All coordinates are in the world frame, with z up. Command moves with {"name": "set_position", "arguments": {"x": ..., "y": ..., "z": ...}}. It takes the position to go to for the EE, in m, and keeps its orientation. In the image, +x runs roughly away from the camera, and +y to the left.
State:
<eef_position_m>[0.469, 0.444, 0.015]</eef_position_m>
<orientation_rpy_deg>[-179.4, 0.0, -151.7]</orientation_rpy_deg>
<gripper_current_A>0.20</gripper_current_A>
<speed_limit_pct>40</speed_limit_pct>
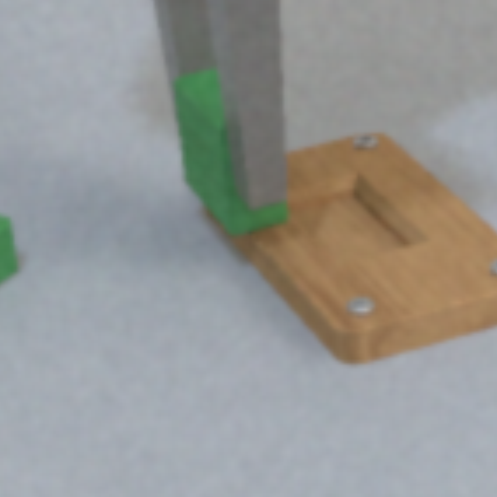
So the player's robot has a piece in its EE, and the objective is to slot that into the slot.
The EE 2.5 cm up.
{"name": "set_position", "arguments": {"x": 0.469, "y": 0.444, "z": 0.040}}
